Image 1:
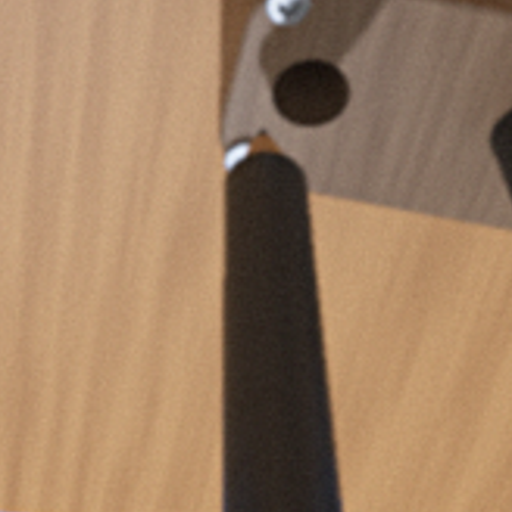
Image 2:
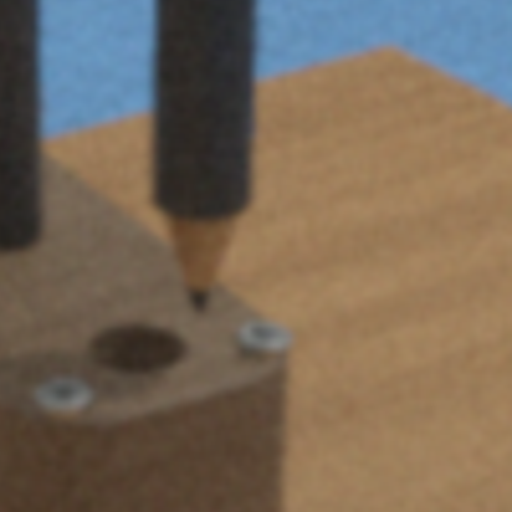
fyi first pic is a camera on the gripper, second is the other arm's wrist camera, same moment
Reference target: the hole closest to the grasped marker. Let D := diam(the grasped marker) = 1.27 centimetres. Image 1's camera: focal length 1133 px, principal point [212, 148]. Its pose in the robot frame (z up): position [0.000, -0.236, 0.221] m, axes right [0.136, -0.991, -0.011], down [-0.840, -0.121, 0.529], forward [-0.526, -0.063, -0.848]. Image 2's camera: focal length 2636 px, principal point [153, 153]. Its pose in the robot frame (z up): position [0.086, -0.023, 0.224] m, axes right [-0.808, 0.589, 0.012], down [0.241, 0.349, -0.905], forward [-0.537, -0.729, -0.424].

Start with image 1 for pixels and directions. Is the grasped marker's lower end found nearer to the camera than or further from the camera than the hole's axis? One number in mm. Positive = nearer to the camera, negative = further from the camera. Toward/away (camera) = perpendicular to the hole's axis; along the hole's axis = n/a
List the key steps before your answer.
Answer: Image 1: leading end at [262, 132], hole at [310, 93]
Image 2: leading end at [199, 310], hole at [137, 348]
Let g be the gap along the axis, d the offset away from image 1's camera, and s the offset to the right in image 1
s ≈ -8.4 mm
In image 1 it looks 5.1 mm out along the axis: 0.49 g + 0.87 d + 0.04 s = 5.1
In image 2 it looks 4.8 mm out along the axis: 0.87 g + 0.38 d + 0.31 s = 4.8
Solving: g = 7.7 mm, d = 1.9 mm
Final answer: -1.9
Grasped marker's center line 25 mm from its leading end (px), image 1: [267, 222]
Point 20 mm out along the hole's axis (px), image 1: [319, 158]
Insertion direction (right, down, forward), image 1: [0.01, -0.53, 0.85]
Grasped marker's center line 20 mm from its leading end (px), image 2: [202, 167]
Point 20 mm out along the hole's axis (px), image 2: [139, 208]
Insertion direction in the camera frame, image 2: [-0.01, 0.91, 0.42]
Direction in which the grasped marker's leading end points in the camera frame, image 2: [-0.01, 0.91, 0.42]
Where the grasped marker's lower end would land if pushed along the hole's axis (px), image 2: [198, 363]
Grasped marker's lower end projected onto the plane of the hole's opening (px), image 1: [261, 108]
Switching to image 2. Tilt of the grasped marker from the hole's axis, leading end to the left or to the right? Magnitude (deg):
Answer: 0°
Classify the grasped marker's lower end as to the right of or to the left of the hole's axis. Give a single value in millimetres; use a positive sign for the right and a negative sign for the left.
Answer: 7.7
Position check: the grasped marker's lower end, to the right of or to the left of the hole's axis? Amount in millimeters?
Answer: Right, 7.7 mm
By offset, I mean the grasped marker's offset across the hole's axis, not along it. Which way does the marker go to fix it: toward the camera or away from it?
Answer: Away from the camera, 3.7 mm.
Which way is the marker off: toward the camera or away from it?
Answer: Toward the camera, 3.7 mm.
